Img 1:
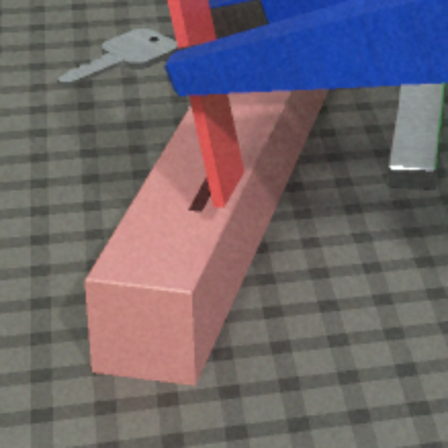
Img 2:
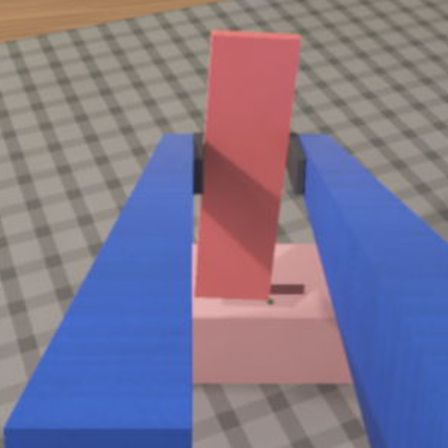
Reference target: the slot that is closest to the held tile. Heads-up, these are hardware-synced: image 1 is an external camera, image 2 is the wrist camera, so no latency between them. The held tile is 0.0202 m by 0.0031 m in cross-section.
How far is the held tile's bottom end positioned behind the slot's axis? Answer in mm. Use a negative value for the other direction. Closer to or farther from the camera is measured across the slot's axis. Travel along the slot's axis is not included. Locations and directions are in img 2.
-11.8
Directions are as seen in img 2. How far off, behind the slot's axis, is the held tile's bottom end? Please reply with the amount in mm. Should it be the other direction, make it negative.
-11.8
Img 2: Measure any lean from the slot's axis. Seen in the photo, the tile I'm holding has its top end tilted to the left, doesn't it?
No
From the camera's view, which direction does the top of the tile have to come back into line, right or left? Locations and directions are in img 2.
Left
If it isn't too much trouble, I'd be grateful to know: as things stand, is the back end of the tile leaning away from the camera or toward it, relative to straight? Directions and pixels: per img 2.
Away
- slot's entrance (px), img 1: (205, 191)
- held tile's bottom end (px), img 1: (229, 189)
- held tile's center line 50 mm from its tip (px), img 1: (193, 24)
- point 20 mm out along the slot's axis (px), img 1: (203, 131)
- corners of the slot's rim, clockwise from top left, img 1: (209, 171), (222, 172), (201, 212), (187, 210)
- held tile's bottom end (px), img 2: (231, 296)
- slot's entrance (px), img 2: (268, 289)
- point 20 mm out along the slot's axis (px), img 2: (273, 240)
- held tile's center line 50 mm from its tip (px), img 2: (246, 131)
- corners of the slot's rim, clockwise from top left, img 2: (232, 283), (304, 283), (306, 294), (232, 294)
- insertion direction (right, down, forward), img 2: [0.00, 0.80, 0.60]
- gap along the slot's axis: 9.2 mm
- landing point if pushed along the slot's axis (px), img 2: (230, 318)
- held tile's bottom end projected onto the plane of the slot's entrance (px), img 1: (230, 217)
